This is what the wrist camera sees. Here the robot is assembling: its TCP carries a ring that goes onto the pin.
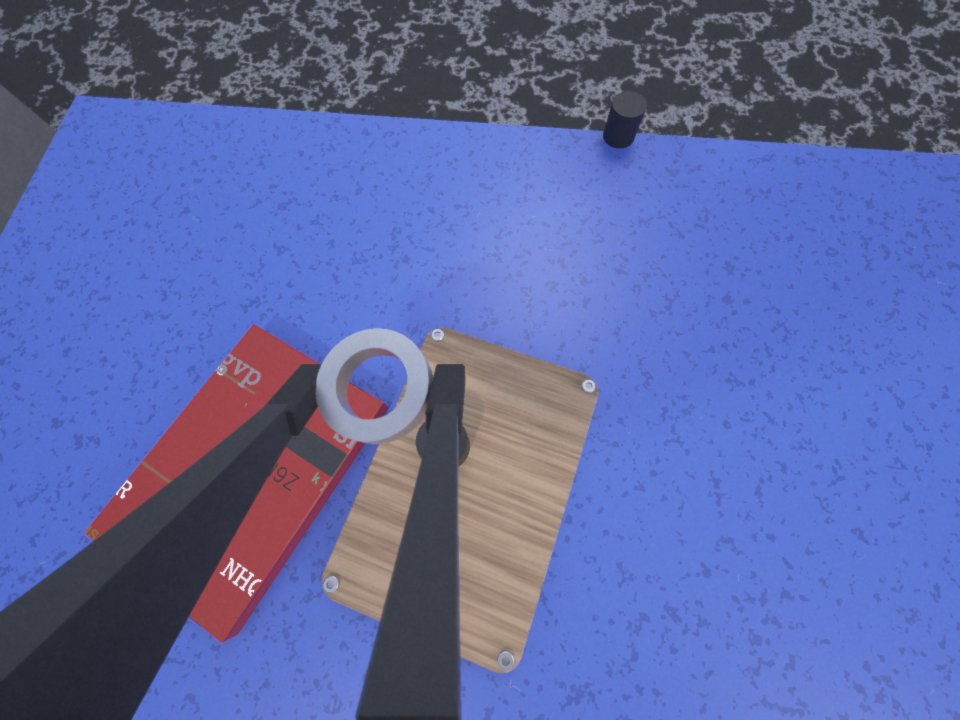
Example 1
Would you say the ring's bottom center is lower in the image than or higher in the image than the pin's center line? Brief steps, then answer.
Bottom at (380, 388), pin at (441, 440)
Gap along the axis ≈ 43.8 mm
Pushed straight on, it lands at (408, 415)
Its miss has a component of 25.4 px up in the image
Scale that way ≈ 2.47 px/mm
Offset = 25.4 / 2.47 = 10.3 mm
Final answer: higher
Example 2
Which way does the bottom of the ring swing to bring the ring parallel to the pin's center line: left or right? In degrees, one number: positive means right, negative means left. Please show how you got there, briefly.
Bottom at (380, 388)
10 mm back along its center line: (369, 381)
If it were straight, that would be at (371, 380)
The difference has a component of 2.3 px left
At about 3.46 px/mm, that's 2.3 / 3.46 = 0.7 mm
Its upper end leans asin(0.7 / 10) = 4° that way, so its bottom points right
Final answer: -4
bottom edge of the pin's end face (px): (440, 467)
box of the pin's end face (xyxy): [415, 414, 467, 467]
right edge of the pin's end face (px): (467, 440)
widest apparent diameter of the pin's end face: 53 px
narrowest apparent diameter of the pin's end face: 51 px
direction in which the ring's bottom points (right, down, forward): [0.09, 0.28, 0.96]
